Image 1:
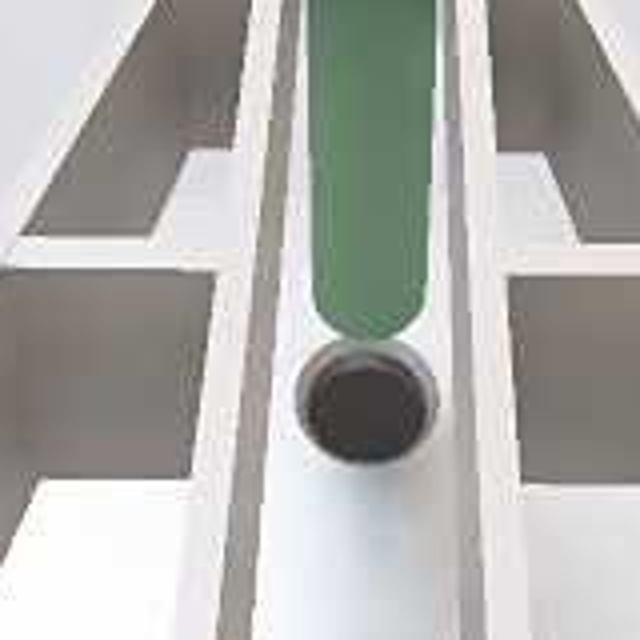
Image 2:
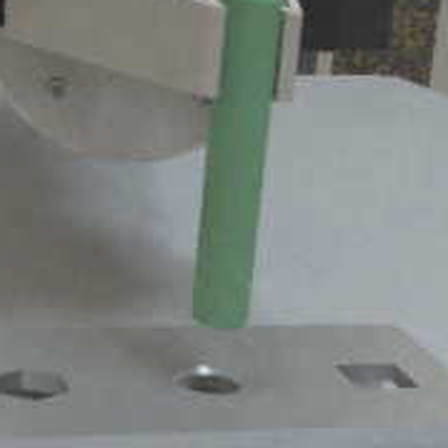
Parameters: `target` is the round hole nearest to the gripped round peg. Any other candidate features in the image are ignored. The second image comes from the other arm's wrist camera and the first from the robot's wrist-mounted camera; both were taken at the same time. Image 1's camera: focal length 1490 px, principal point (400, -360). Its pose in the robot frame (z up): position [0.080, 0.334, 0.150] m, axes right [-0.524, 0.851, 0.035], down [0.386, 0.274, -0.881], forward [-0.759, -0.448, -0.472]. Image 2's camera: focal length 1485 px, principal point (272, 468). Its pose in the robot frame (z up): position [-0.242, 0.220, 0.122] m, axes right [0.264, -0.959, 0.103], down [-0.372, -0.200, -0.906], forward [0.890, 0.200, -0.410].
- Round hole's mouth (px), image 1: (366, 397)
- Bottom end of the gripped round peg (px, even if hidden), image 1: (369, 294)
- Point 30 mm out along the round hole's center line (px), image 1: (375, 165)
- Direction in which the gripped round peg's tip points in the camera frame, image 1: [-0.02, 0.86, 0.50]
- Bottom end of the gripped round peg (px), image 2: (218, 322)
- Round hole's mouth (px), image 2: (210, 380)
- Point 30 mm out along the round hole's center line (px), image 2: (225, 221)
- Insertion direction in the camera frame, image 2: [-0.10, 0.91, 0.41]
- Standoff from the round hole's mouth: 11.8 mm
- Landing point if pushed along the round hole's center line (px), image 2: (213, 383)
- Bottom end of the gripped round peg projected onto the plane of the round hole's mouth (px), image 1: (366, 379)

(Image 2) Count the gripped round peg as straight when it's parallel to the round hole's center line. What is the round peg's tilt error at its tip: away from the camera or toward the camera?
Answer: The tip is off by 2° toward the camera.

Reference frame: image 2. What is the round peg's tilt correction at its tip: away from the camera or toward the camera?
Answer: The tip needs 2° away from the camera.

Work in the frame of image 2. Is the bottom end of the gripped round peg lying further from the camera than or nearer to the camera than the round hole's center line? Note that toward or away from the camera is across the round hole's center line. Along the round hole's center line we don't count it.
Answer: Nearer

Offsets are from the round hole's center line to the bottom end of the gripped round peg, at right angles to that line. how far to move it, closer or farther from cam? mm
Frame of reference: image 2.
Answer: farther, 1.6 mm

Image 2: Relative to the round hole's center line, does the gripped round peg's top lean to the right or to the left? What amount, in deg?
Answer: 0°

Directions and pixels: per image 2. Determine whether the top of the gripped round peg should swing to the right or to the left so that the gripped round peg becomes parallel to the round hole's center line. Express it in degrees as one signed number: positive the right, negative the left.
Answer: 0

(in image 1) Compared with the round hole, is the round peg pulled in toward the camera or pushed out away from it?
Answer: Pushed out

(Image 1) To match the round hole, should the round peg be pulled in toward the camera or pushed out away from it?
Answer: Pulled in
